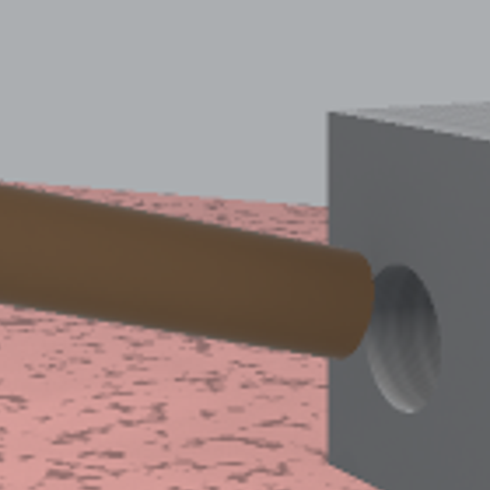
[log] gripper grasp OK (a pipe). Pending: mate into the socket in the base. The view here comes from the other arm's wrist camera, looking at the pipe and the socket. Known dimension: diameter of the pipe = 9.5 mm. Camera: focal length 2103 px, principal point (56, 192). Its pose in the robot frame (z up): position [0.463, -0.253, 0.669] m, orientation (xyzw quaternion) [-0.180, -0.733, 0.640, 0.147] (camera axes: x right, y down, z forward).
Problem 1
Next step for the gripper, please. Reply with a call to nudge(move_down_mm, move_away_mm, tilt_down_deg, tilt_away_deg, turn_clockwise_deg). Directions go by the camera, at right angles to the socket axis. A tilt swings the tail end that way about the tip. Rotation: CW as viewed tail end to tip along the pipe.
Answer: nudge(3.3, -2.6, 13, 3, 0)
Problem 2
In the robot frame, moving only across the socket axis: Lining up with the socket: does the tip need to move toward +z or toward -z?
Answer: -z
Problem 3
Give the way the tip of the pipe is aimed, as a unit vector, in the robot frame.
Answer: [-0.97, 0.10, -0.24]
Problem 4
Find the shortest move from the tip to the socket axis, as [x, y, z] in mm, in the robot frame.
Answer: [0.3, 3.3, -2.6]
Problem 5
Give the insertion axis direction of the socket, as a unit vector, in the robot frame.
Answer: [-1.00, 0.10, 0.00]
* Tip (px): (343, 304)
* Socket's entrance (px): (401, 337)
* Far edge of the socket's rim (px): (365, 340)
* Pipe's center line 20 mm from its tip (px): (133, 267)
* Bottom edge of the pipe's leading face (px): (338, 360)
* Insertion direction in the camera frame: [0.93, -0.06, 0.36]
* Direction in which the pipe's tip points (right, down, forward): [0.91, 0.17, 0.37]
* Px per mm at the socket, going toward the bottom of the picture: 11.9
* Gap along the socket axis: 4 mm
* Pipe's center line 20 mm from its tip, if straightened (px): (127, 324)
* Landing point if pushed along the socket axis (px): (381, 301)
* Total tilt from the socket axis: 13.6°
